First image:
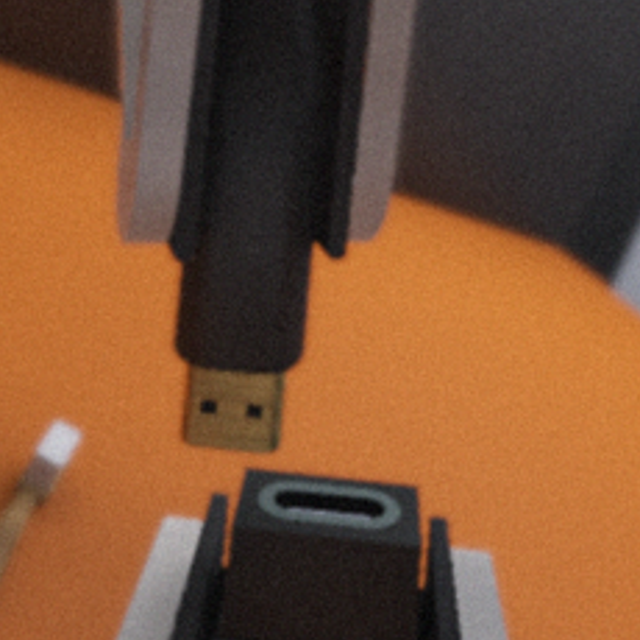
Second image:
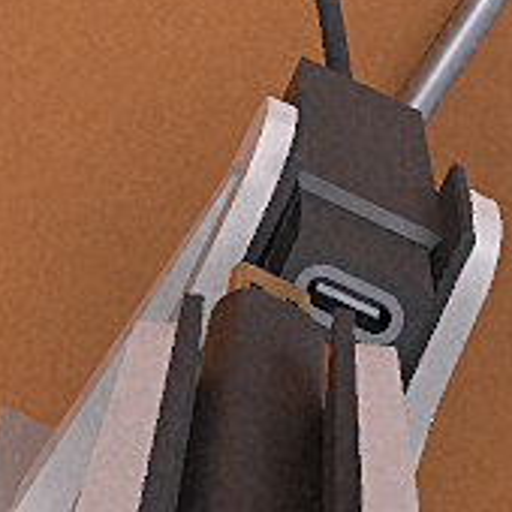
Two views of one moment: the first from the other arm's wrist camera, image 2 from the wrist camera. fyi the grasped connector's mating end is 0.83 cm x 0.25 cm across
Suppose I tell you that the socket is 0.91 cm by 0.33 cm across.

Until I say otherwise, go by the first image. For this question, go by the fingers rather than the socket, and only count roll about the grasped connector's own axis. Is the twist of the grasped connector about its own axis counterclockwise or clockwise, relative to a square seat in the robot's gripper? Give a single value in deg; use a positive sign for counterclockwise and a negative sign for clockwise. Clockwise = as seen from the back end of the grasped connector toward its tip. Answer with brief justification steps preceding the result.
Across its tip, its midline runs from x=179, y=439 to x=279, y=450
Square in the fingers, that would run from x=179, y=448 to x=278, y=441
So it's rolled about 20° clockwise
So: -20
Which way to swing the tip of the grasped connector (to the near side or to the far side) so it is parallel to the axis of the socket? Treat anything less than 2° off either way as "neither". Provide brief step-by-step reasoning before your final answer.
If it were straight, the grasped connector would be seen about 65° from end-on
It's seen about 65° from end-on
Its back end leans 65 - 65 = 0°
So: neither
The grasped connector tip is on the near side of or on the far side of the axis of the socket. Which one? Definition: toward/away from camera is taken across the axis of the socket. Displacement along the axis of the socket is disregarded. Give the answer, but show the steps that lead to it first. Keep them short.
The first image: tip at x=229, y=444, socket at x=329, y=504
The second image: tip at x=270, y=286, socket at x=348, y=305
Let g be the gap along the axis, d the offset away from the first image's camera, and s the offset to the right in the first image
s ≈ -8.4 mm
In the first image it looks 3.3 mm out along the axis: 0.89 g + 0.46 d + 0.02 s = 3.3
In the second image it looks -1.6 mm out along the axis: 0.52 g - 0.78 d + 0.34 s = -1.6
Solving: g = 3.5 mm, d = 0.7 mm
So: far side
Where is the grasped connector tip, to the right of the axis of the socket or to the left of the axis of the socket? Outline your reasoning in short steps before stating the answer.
Tip at x=229, y=444, socket at x=329, y=504
Gap along the axis ≈ 3.6 mm
Pushed straight in, it lands at x=225, y=490
Its miss has a component of 104.9 px left
Scale that way ≈ 12.43 px/mm
Offset = 104.9 / 12.43 = 8.4 mm
So: left
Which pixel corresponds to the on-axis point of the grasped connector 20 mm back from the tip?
x=253, y=192
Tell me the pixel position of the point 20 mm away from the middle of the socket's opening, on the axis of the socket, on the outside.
x=351, y=248
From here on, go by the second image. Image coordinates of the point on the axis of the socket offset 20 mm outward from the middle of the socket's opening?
x=352, y=456
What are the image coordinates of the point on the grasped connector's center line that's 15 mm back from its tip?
x=260, y=394
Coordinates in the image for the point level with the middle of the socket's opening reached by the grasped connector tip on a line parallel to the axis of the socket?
x=272, y=265
